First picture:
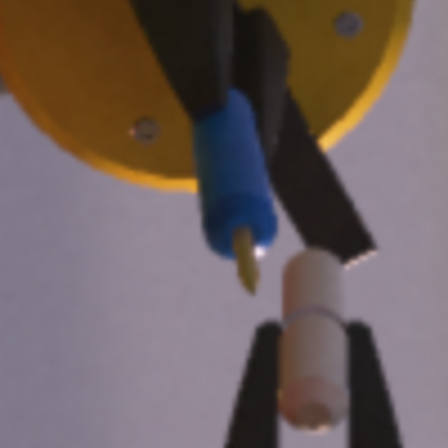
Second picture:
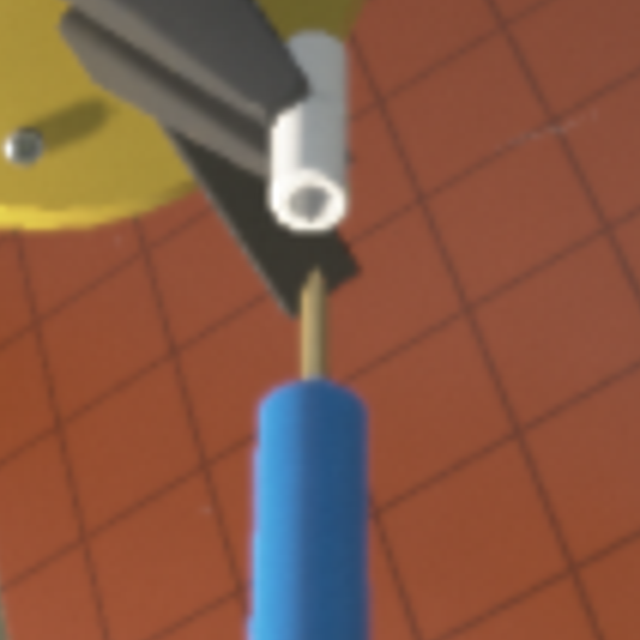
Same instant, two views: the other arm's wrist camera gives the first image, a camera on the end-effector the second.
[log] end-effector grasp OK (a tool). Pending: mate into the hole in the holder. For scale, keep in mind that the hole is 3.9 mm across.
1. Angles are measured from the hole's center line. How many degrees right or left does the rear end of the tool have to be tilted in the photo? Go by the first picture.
7° right.

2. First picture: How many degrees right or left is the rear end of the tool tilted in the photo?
7° left.

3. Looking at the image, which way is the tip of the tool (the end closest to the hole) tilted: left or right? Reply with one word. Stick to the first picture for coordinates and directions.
right

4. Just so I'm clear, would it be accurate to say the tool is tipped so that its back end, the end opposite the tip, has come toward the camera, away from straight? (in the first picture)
No

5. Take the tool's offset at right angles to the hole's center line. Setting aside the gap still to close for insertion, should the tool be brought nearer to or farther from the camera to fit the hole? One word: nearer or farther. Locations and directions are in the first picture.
nearer

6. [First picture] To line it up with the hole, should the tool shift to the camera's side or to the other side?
the camera's side

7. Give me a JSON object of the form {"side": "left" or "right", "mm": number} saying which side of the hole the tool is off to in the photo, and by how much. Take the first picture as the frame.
{"side": "left", "mm": 6.2}

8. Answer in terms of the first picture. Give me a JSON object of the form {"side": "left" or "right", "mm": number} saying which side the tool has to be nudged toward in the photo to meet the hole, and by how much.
{"side": "right", "mm": 6.2}

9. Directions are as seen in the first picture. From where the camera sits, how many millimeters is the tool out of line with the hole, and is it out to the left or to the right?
6.2 mm, to the left
